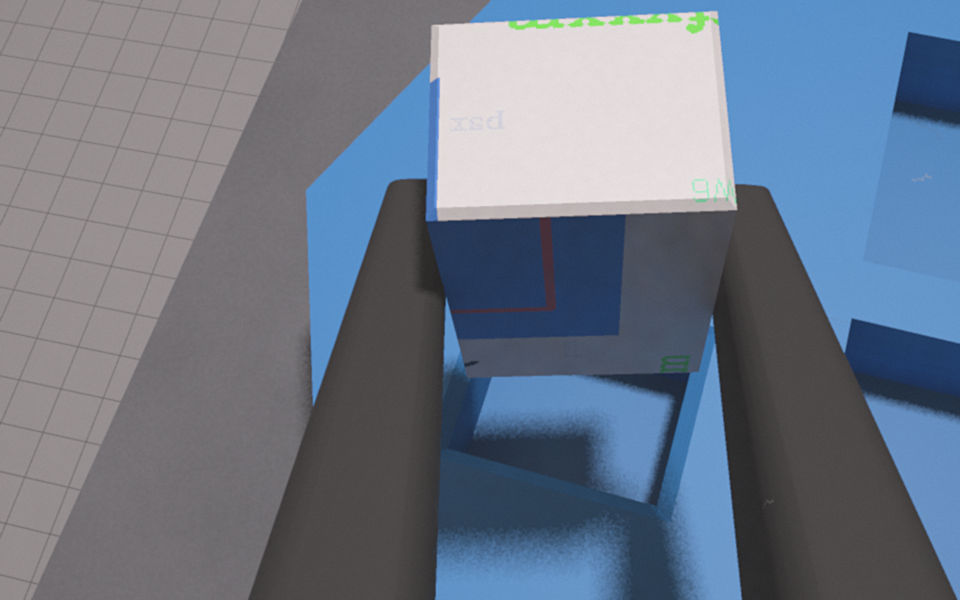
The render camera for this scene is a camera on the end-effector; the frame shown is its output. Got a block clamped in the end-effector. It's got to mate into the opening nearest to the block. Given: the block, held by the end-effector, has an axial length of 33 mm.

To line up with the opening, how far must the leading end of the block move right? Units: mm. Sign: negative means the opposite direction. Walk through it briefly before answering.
Lower end at [579, 295], opening at [573, 390]
Gap along the axis ≈ 28.1 mm
Pushed straight in, it lands at [581, 392]
Its miss has a component of 7.7 px right
Scale that way ≈ 8.2 px/mm
Offset = 7.7 / 8.2 = 0.9 mm
So: -0.9

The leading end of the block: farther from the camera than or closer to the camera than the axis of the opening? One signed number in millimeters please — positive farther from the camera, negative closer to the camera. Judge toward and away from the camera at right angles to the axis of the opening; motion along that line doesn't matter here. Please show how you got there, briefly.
Lower end at [579, 295], opening at [573, 390]
Gap along the axis ≈ 28.1 mm
Pushed straight in, it lands at [581, 392]
Its miss has a component of 2.1 px closer to the camera
Scale that way ≈ 7.69 px/mm
Offset = 2.1 / 7.69 = 0.3 mm
So: -0.3

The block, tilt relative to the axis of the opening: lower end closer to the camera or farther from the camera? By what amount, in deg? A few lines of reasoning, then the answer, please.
If it were straight, the block would be seen about 25° from end-on
It's seen about 25° from end-on
Its top leans 25 - 25 = 0°
So: 0 deg

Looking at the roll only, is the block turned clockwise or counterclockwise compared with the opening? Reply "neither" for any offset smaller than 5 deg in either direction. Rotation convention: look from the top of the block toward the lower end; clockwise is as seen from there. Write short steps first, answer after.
Across its lower end, its midline runs from [475, 298] to [684, 292]
Matched to the opening, that would run from [480, 271] to [682, 320]
So it's rolled about 17° counterclockwise
So: Counterclockwise
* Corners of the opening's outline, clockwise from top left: [496, 288], [698, 338], [657, 501], [445, 443]
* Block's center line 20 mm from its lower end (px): [577, 196]
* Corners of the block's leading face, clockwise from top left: [476, 227], [679, 220], [690, 368], [475, 373]
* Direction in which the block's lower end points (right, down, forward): [0.08, 0.42, 0.90]
